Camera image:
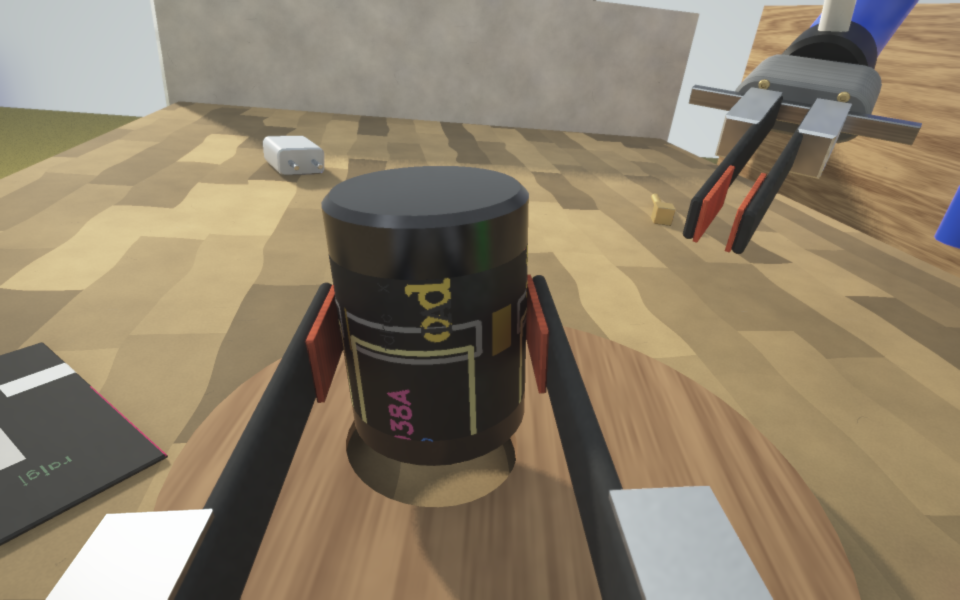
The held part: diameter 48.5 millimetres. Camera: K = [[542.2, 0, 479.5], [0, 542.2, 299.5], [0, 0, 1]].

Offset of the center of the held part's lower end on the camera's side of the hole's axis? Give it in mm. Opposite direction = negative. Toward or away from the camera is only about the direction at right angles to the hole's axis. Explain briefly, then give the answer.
Lower end at [440, 410], hole at [433, 439]
Gap along the axis ≈ 14.6 mm
Pushed straight in, it lands at [437, 449]
Its miss has a component of 9.5 px nearer to the camera
Scale that way ≈ 2.29 px/mm
Offset = 9.5 / 2.29 = 4.1 mm
Answer: 4.1
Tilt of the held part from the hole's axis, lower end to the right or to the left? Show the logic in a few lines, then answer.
Lower end at [440, 410]
50 mm back along its center line: [429, 248]
If it were straight, that would be at [453, 250]
The difference has a component of 24.1 px to the left
At about 4.05 px/mm, that's 24.1 / 4.05 = 6.0 mm
Its top leans asin(6.0 / 50) = 7° that way, so its lower end points to the right
Answer: Right
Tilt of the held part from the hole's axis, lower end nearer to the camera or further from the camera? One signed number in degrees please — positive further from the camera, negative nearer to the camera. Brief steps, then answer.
If it were straight, the held part would be seen about 51° from end-on
It's seen about 52° from end-on
Its top leans 52 - 51 = 1° further from the camera, so its lower end points nearer to the camera
Answer: -1
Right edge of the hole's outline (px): [517, 444]
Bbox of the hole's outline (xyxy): [346, 387, 516, 507]
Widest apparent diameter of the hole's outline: 171 px
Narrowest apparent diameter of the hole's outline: 119 px
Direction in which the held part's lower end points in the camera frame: [0.02, 0.90, 0.44]
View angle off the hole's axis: 48 degrees
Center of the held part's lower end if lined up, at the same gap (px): [436, 401]
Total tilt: 7 degrees
